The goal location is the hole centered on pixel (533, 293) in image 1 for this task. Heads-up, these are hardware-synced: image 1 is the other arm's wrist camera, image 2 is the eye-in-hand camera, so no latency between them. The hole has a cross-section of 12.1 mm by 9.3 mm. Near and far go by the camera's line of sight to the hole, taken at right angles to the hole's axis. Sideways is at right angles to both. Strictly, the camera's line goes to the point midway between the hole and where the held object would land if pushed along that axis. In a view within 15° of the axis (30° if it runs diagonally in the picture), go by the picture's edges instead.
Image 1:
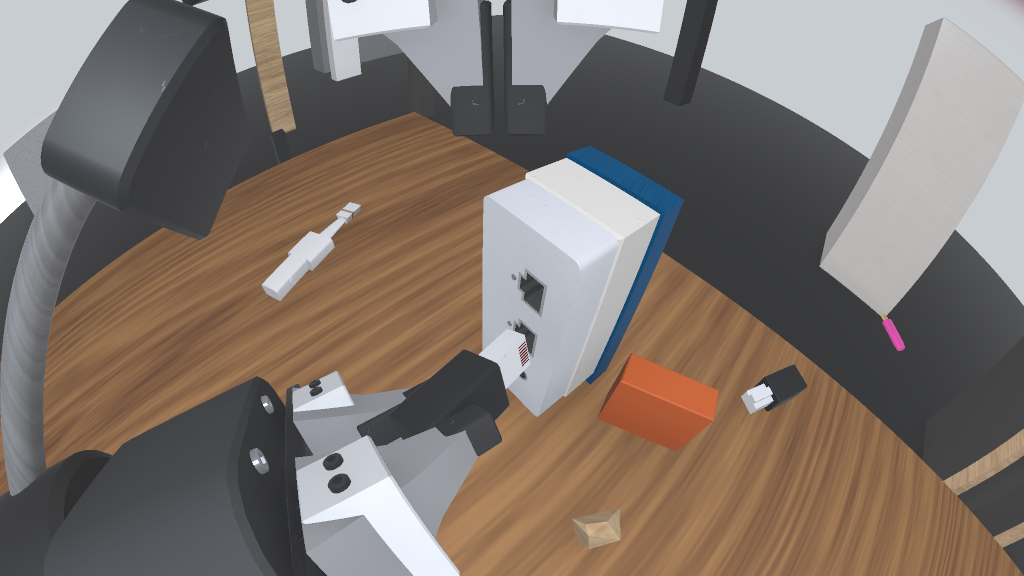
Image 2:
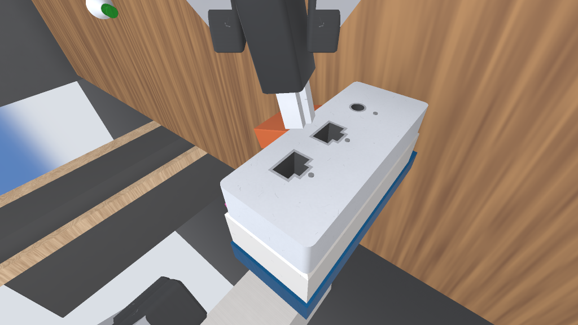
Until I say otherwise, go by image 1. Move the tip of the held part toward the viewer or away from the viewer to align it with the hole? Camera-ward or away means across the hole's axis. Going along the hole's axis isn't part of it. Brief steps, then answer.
Image 1: leading end at (519, 346), hole at (533, 293)
Image 2: leading end at (299, 120), hole at (291, 164)
Let g be the gap along the axis, d the offset away from image 1's camera, and s the offset downward in image 1
s ≈ 10.7 mm
In image 1 it looks 12.1 mm out along the axis: 0.86 g + 0.51 d - 0.03 s = 12.1
In image 2 it looks 3.2 mm across the axis (right is positive): 0.92 d - 0.39 s = 3.2
Solving: g = 9.7 mm, d = 8.0 mm
Answer: Toward
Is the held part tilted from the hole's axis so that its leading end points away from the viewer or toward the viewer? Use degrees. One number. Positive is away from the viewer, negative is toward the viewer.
+9
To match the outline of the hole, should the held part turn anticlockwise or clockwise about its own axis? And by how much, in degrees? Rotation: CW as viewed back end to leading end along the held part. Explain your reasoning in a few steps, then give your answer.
Across its leading end, its midline runs from (508, 341) to (531, 350)
Matched to the hole, that would run from (508, 338) to (531, 354)
So it's rolled about 21° anticlockwise
Answer: Clockwise, 21°
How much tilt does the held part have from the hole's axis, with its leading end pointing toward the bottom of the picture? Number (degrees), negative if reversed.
-7
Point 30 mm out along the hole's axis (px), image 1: (450, 346)
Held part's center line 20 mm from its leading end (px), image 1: (475, 388)
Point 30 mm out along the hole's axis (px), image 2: (289, 85)
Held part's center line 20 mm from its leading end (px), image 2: (286, 66)
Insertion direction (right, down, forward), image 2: [0.02, 0.73, 0.69]
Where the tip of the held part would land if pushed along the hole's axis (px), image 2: (299, 141)
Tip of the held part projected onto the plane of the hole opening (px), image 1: (542, 329)
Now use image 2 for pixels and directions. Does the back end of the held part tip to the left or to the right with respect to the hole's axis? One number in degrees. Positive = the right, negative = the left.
-11
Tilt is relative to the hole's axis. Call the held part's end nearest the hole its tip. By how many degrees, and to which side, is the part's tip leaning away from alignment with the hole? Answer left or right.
11 degrees, right
